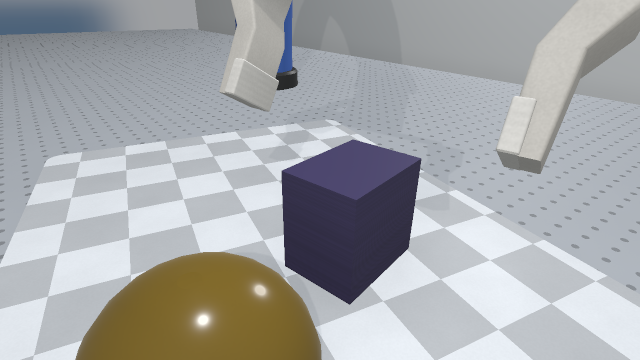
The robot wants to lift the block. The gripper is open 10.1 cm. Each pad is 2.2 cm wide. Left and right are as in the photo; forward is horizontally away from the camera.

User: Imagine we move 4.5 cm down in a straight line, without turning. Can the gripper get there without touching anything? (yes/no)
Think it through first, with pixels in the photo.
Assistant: Path of the gripper's tip: (351, 125) to (345, 229)
Height above the table: 6.6 cm to 2.1 cm
Nothing is in the way.
Answer: yes
